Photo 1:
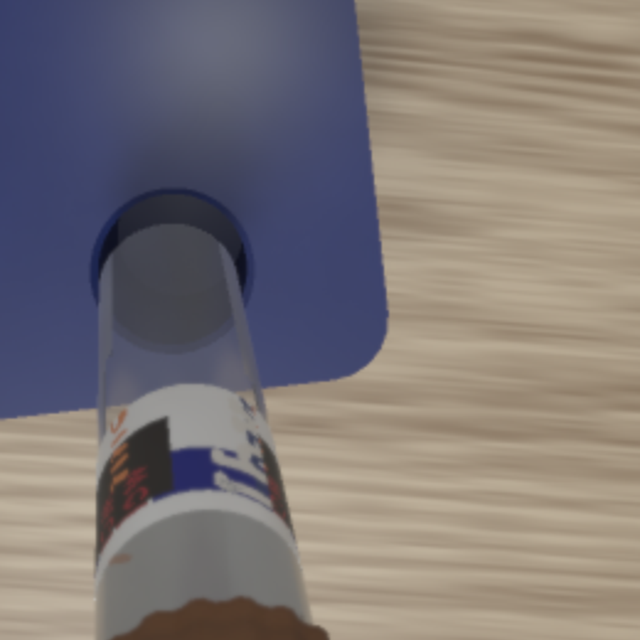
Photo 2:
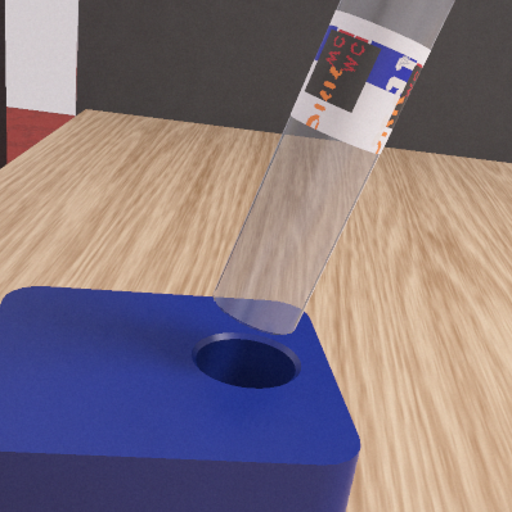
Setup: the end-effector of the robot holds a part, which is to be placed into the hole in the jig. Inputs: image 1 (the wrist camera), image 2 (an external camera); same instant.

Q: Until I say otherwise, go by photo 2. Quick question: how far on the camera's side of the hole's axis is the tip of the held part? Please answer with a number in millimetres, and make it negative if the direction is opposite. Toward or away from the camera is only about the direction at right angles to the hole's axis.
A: 0

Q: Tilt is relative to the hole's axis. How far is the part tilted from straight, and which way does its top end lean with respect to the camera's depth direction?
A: 7 degrees, top end away from the camera

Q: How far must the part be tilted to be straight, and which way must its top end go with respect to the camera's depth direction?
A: 7 degrees, top end toward the camera

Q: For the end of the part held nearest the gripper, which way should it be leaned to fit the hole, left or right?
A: left

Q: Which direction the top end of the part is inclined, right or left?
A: It is inclined to the right.
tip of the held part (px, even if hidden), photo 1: x=168, y=284
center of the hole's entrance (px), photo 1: x=172, y=270
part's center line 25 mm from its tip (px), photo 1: x=176, y=363
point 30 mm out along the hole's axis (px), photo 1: x=165, y=306
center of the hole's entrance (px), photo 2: x=246, y=358
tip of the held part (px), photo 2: x=252, y=314
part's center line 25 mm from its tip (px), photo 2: x=292, y=227
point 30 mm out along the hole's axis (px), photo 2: x=261, y=255
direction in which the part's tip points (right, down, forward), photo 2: [-0.37, 0.86, 0.34]
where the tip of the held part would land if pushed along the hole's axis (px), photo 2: x=245, y=359
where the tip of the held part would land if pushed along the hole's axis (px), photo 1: x=171, y=270

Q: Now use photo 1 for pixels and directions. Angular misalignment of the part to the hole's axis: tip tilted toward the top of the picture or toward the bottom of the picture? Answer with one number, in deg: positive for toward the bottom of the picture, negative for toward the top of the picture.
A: -16

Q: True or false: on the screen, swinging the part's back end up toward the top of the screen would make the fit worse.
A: False

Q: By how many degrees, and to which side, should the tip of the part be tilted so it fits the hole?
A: 5° to the right
